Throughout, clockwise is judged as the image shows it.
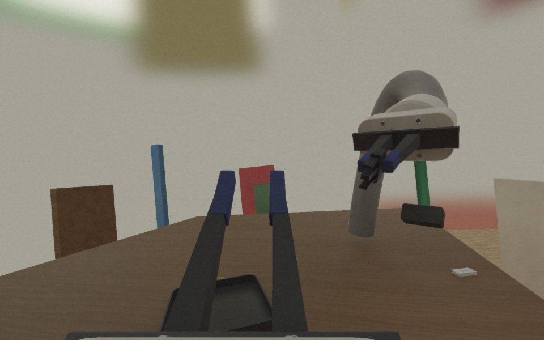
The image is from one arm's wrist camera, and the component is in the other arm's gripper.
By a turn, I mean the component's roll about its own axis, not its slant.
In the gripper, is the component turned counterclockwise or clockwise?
clockwise
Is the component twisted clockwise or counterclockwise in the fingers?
clockwise
